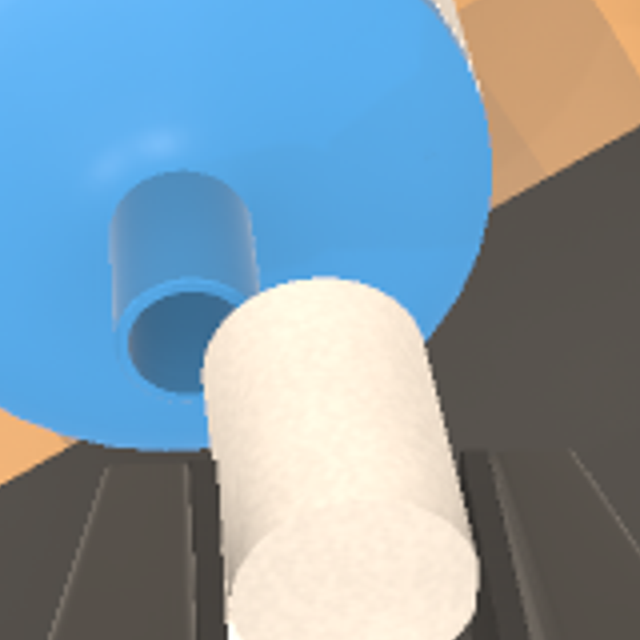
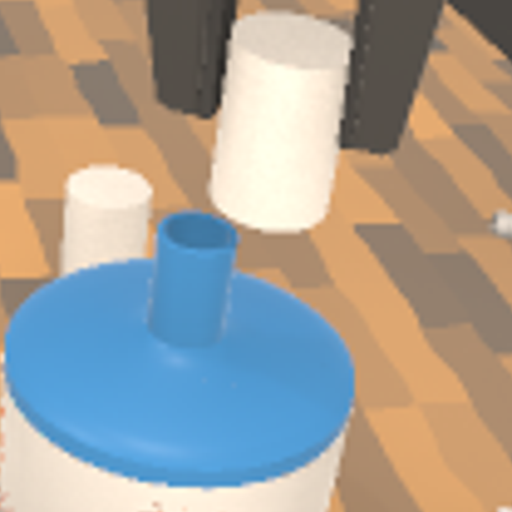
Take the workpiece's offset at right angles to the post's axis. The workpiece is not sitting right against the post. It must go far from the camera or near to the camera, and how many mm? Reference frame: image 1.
Far from the camera, by 1.1 mm.

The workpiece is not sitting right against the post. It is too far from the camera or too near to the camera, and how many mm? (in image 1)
Too near to the camera, by 1.1 mm.

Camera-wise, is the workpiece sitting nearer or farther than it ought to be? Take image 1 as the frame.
nearer

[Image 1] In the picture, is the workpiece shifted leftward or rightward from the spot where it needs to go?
It's shifted rightward.

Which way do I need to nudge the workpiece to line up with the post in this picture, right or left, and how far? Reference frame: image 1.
Left, 9.0 mm

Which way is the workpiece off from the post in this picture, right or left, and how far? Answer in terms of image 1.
Right, 9.0 mm

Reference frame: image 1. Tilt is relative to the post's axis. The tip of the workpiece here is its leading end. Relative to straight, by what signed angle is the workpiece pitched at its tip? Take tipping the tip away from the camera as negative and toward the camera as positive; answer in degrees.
+3°

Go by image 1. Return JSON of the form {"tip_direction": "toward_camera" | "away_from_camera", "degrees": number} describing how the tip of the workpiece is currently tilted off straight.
{"tip_direction": "toward_camera", "degrees": 3}
